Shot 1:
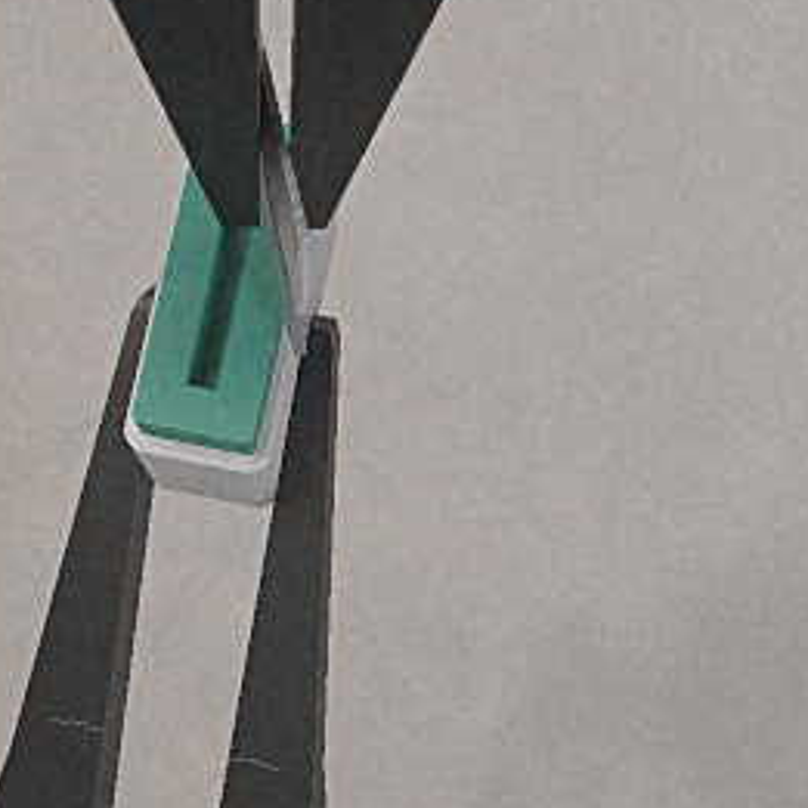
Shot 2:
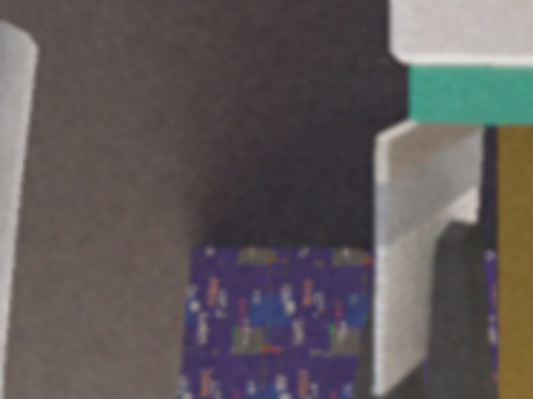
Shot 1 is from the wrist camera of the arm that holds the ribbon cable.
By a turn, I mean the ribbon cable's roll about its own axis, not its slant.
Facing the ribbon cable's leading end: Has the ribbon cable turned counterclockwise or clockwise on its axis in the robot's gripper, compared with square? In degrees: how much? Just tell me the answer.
Clockwise, 13 deg
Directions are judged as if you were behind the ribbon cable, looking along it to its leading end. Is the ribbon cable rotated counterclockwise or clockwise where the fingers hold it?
Counterclockwise
